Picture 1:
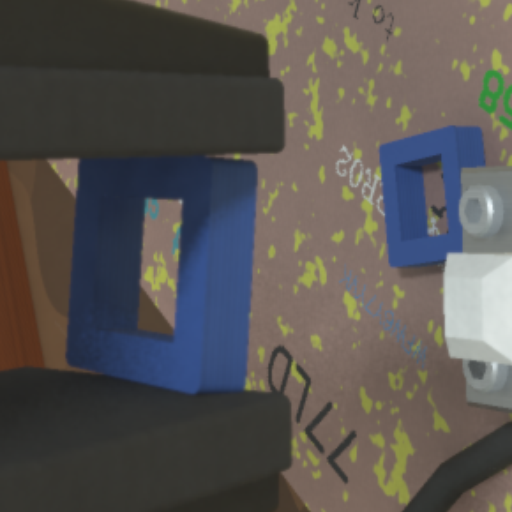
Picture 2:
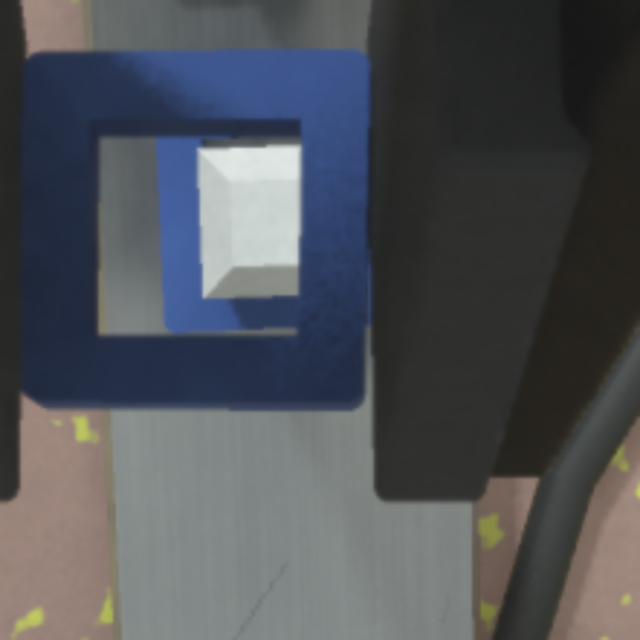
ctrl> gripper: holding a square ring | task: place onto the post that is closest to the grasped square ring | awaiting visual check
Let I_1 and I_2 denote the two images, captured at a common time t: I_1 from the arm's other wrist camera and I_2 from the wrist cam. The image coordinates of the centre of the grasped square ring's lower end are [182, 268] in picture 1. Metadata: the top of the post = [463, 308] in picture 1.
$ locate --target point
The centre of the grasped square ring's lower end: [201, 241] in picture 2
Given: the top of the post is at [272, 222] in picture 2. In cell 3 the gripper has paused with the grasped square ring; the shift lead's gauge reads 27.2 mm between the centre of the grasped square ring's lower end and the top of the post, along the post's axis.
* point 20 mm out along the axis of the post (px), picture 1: [261, 312]
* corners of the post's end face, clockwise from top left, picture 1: [443, 276], [481, 278], [483, 340], [444, 336]
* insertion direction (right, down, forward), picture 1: [0.93, 0.04, 0.37]
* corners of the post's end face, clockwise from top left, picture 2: [229, 181], [313, 178], [315, 263], [232, 266]
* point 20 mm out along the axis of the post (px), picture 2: [270, 232]
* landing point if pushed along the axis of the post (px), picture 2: [215, 227]
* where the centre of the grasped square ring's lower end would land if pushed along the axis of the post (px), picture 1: [461, 266]

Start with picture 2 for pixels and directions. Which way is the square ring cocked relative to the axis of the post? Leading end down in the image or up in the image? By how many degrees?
down, 11 degrees

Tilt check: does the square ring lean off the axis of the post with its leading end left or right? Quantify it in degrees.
right, 3 degrees

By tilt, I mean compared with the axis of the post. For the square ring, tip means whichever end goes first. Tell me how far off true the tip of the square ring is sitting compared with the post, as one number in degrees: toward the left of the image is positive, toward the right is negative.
-3°

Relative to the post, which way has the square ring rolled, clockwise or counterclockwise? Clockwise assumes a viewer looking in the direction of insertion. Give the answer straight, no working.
clockwise

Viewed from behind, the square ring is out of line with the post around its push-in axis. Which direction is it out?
Clockwise

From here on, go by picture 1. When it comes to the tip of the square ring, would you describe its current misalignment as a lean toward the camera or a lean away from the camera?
Away

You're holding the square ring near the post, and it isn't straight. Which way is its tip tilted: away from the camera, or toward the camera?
away
